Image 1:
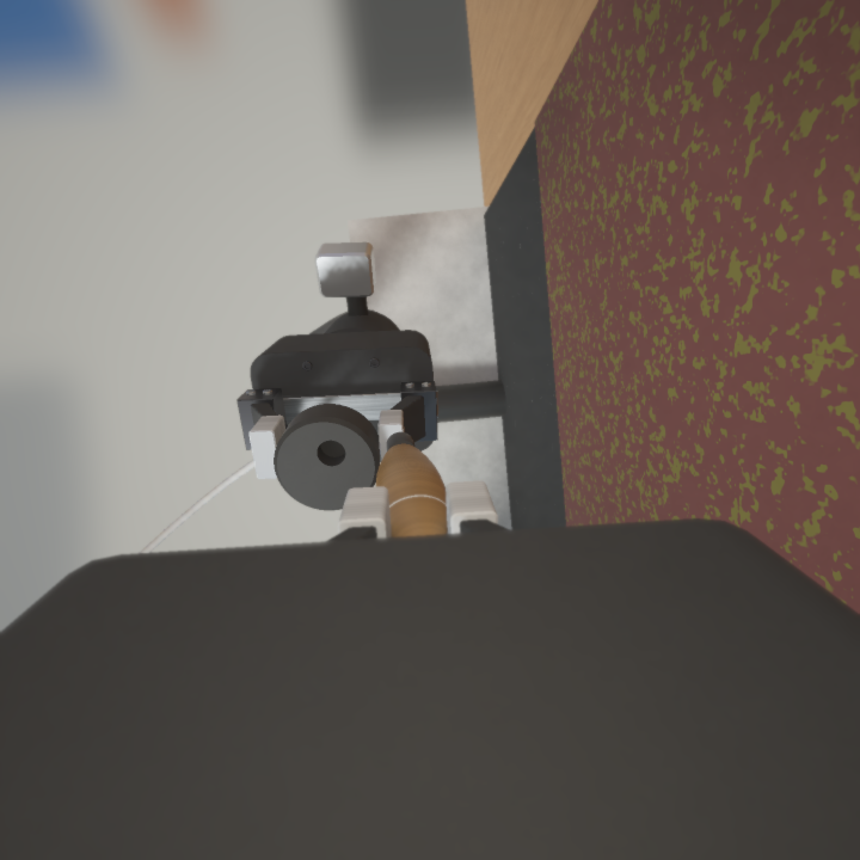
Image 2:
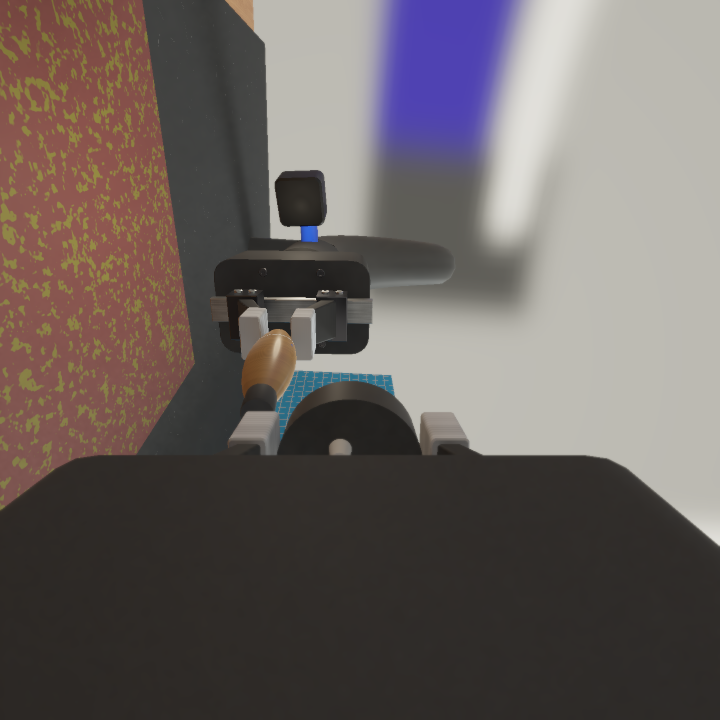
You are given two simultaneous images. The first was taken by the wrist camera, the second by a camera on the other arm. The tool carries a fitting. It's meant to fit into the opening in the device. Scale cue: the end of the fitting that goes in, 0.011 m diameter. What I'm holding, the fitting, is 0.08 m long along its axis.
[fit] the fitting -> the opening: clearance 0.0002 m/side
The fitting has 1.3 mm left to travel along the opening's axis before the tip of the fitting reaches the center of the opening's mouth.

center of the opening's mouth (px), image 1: (331, 453)
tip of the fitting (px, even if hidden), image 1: (400, 444)
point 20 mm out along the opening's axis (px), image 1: (323, 477)
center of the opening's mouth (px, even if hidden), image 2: (342, 423)
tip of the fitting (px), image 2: (257, 413)
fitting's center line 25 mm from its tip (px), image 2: (265, 381)
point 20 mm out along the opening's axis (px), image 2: (343, 399)
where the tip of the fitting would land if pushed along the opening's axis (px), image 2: (256, 415)
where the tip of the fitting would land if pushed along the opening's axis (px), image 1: (400, 443)
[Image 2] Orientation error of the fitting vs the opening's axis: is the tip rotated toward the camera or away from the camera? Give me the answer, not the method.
away
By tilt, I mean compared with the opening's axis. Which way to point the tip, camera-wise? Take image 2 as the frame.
Toward the camera.
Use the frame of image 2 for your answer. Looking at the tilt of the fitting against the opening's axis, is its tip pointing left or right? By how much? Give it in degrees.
7° right
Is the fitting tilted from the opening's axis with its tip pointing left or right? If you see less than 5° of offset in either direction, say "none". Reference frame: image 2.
right
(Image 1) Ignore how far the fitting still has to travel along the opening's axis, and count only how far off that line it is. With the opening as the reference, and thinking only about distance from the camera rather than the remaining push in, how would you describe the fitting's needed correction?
Further from the camera
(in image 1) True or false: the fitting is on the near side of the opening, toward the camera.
True
